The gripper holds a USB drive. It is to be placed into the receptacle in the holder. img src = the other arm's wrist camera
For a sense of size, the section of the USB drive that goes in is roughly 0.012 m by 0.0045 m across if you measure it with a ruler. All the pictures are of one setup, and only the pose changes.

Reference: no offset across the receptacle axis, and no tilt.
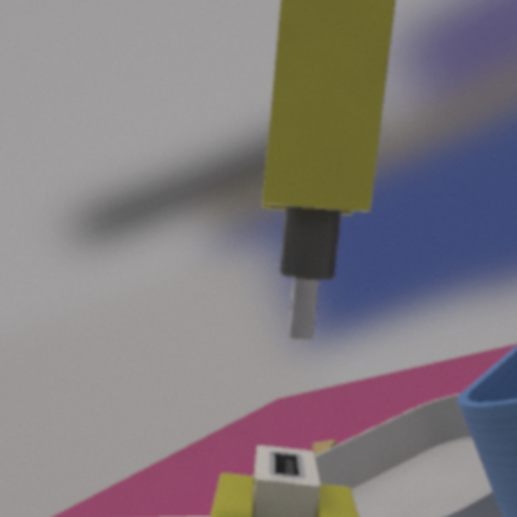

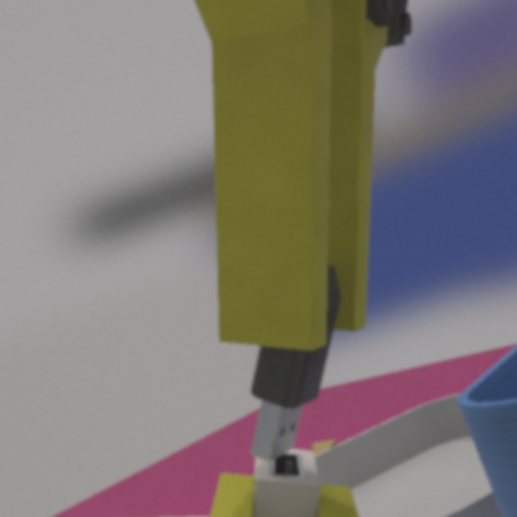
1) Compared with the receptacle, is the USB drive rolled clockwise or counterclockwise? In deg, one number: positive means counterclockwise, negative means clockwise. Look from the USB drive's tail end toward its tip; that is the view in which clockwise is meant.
-25.4

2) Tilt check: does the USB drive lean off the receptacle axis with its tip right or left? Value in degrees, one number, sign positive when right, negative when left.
-6.6

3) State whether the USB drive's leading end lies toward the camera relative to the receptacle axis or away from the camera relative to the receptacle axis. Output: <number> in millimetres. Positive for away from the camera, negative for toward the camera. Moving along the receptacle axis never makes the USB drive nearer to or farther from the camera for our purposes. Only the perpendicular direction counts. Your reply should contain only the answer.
-1.6

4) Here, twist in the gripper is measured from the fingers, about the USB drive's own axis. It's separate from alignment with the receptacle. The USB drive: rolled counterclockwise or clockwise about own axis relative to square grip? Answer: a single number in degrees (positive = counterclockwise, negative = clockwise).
0.0

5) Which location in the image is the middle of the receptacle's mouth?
(286, 464)

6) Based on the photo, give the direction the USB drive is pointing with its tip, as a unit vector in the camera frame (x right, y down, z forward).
[-0.19, 0.97, 0.18]

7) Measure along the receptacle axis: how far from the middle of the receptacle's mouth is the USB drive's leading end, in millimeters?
2.9 mm

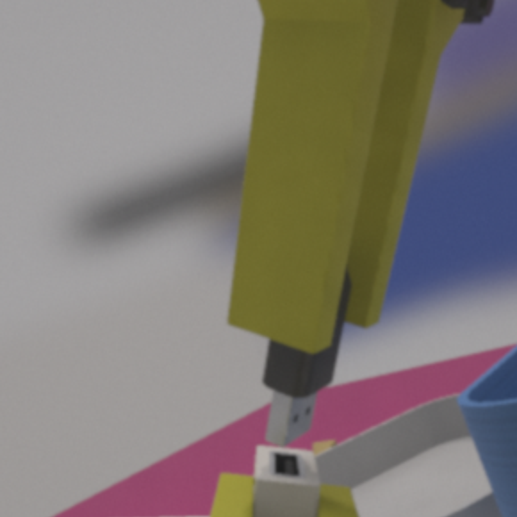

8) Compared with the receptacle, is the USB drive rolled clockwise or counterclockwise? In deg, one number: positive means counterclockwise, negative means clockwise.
-30.4

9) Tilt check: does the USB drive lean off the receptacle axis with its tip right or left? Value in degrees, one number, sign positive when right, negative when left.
-4.1

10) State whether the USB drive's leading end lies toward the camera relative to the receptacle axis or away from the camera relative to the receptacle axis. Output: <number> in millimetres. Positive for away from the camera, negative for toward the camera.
3.0

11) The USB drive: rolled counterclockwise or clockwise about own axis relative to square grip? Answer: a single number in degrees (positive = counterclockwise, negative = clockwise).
0.0

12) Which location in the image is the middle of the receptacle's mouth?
(286, 464)

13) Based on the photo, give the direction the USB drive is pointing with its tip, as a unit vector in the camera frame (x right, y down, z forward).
[-0.12, 0.94, 0.31]

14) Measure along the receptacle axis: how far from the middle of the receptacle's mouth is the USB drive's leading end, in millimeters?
5.3 mm

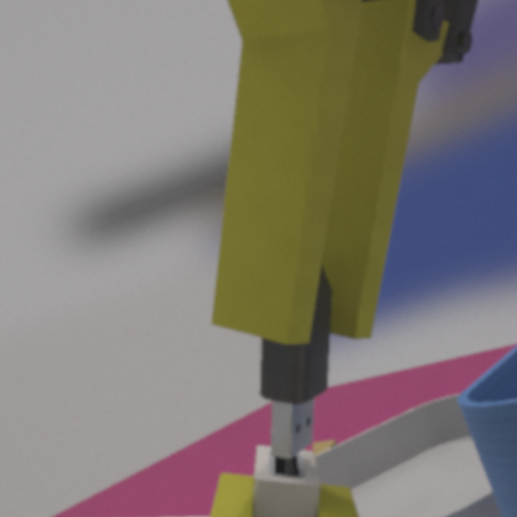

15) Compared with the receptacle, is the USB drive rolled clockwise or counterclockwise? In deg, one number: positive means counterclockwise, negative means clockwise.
-25.9

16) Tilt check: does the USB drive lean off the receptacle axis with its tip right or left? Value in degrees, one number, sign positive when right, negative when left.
3.5

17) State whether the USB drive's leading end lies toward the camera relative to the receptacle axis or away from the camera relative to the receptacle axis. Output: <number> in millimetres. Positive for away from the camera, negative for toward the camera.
1.5

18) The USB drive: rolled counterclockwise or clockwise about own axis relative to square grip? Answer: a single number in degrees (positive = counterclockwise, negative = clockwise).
11.4

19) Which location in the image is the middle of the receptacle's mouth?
(286, 464)

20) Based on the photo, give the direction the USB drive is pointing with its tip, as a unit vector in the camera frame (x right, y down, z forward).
[-0.01, 0.99, 0.16]

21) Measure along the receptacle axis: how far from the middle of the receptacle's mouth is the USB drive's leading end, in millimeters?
2.9 mm

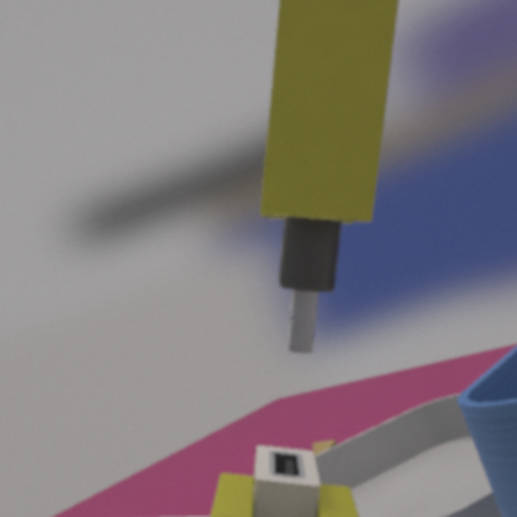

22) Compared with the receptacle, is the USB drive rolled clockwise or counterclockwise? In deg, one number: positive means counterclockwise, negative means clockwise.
0.0

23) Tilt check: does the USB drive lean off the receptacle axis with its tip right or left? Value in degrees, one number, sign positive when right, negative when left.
0.0

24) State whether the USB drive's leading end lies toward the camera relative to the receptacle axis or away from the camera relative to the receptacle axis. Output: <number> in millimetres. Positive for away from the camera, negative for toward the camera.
-3.5

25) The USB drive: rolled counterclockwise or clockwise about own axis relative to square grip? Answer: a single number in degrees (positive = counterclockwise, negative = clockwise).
0.0

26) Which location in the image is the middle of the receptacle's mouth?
(286, 464)

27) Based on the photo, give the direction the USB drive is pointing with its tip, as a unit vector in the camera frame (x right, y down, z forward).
[-0.08, 0.98, 0.16]

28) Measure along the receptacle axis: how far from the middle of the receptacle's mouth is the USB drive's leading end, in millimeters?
25.4 mm

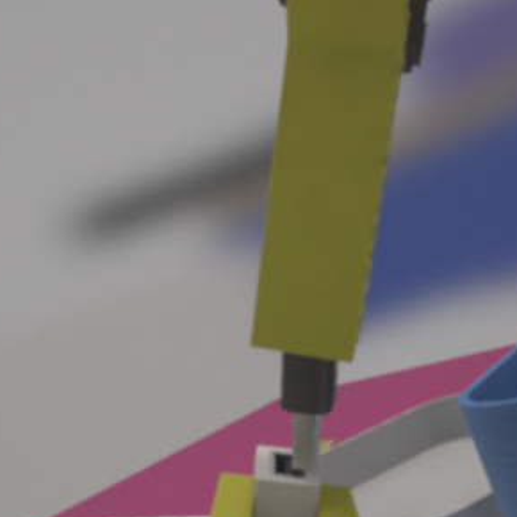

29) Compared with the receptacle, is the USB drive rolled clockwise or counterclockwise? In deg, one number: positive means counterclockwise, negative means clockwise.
-10.6

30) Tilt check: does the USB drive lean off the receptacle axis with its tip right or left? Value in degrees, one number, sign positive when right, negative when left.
3.4

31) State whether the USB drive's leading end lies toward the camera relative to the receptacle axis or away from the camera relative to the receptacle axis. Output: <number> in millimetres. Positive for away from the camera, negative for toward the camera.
0.8

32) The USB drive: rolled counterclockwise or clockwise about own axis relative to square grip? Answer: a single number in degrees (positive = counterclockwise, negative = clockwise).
0.0

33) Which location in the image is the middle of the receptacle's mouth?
(286, 464)

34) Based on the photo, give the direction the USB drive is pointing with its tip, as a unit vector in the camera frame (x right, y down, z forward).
[-0.02, 0.99, 0.14]

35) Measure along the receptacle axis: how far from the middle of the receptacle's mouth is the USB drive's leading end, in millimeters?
1.0 mm

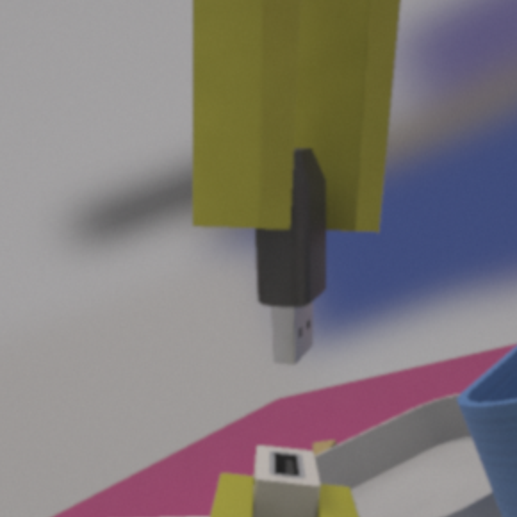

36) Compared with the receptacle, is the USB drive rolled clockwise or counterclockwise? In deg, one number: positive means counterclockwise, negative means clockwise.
-20.6

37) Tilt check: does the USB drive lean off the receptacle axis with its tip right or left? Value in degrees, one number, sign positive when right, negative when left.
6.4

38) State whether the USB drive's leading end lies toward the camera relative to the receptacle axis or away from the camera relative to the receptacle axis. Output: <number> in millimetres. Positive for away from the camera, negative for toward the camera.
-1.9

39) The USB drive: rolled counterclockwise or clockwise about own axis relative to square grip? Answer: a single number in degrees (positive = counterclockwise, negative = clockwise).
26.6

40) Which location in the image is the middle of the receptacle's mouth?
(286, 464)

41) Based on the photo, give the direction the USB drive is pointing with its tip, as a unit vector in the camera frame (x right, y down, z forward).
[0.06, 0.95, 0.30]

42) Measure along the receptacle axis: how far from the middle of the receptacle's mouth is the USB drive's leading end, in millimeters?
23.7 mm

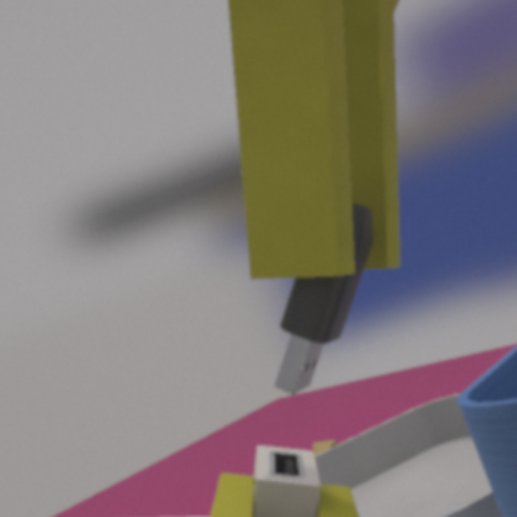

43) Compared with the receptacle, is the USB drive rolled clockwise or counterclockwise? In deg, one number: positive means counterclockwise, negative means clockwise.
-20.7

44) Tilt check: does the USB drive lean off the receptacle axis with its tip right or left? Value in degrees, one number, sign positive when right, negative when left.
-12.1

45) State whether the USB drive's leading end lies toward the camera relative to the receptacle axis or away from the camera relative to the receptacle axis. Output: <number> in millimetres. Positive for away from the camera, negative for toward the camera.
4.1

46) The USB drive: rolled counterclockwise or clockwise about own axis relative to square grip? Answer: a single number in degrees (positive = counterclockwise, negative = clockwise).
9.4

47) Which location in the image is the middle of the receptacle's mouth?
(286, 464)

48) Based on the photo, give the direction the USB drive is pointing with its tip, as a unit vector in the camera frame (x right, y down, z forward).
[-0.27, 0.94, 0.22]

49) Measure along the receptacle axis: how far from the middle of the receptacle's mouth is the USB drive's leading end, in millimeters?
15.6 mm
